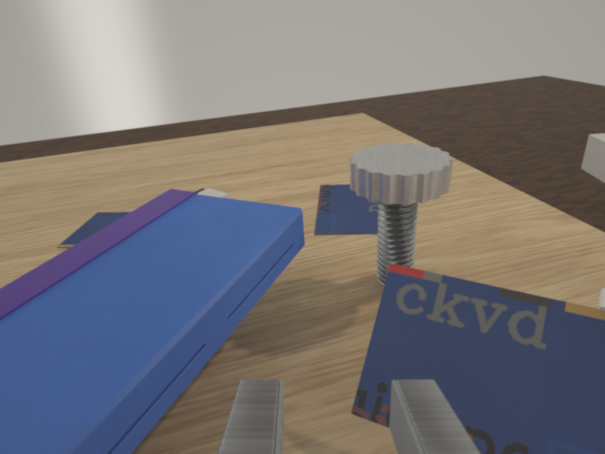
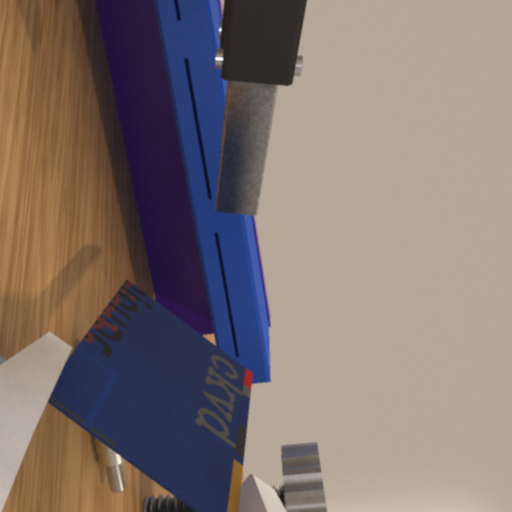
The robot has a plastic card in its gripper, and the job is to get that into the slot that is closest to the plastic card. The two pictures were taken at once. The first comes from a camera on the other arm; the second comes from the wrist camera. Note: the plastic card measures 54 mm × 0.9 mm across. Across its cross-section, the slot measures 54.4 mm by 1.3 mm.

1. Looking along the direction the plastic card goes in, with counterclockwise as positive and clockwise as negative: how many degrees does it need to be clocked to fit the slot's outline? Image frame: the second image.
-44°
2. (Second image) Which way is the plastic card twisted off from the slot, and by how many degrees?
Counterclockwise, 44°
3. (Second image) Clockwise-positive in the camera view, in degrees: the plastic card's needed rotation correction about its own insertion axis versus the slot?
44°
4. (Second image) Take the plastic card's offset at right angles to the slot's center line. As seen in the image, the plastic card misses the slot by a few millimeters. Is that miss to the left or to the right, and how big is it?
To the left, 12 mm
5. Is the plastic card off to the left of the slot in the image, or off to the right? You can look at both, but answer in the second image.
It's off to the left.
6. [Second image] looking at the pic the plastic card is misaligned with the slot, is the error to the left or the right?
to the left
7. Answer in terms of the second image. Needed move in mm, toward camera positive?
-4 mm
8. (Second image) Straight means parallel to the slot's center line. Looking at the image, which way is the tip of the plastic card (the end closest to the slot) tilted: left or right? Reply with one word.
right
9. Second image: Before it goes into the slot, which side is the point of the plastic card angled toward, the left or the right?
It's angled toward the right.
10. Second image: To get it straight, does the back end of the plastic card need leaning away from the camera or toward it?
Away from the camera
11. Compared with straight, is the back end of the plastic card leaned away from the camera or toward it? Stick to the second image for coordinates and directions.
Toward the camera
